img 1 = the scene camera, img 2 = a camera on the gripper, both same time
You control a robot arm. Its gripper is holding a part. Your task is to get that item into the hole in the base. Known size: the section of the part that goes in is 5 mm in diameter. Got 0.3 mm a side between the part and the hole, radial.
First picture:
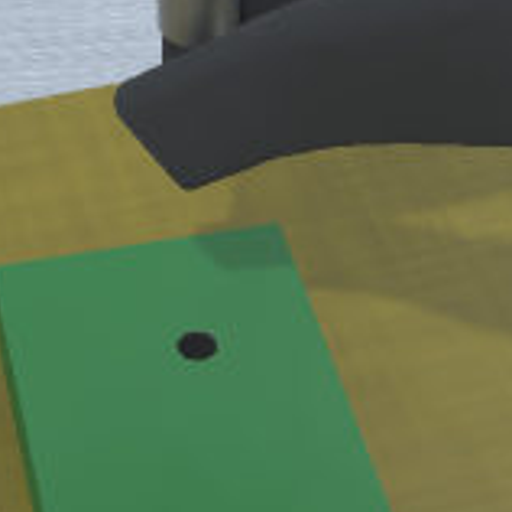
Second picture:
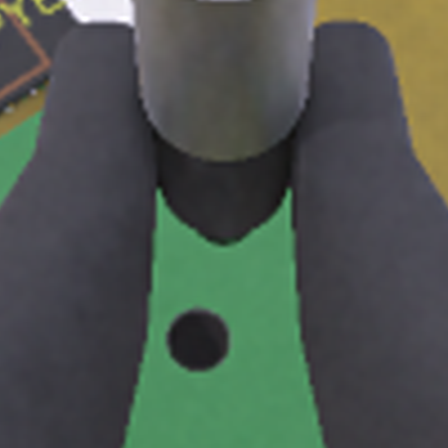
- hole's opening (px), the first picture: [197, 345]
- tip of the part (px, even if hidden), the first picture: [200, 164]
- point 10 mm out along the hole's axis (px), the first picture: [198, 297]
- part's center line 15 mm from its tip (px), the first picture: [199, 81]
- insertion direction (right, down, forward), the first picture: [-0.01, 0.76, 0.65]
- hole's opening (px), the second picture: [198, 339]
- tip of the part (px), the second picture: [223, 214]
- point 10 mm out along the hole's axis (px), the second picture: [204, 309]
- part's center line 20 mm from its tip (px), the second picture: [223, 114]
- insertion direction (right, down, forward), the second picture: [-0.07, 0.46, 0.89]
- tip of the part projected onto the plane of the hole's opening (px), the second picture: [198, 339]
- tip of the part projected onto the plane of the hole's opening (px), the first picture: [197, 345]
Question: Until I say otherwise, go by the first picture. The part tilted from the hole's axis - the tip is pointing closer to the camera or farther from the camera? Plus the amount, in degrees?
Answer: 3° farther
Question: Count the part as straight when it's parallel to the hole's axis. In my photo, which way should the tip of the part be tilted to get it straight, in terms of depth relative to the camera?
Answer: Toward the camera
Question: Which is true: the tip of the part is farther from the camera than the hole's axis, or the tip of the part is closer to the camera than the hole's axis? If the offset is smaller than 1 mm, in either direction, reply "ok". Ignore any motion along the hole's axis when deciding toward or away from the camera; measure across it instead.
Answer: ok
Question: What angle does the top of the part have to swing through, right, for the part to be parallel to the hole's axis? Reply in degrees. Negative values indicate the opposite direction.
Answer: 1
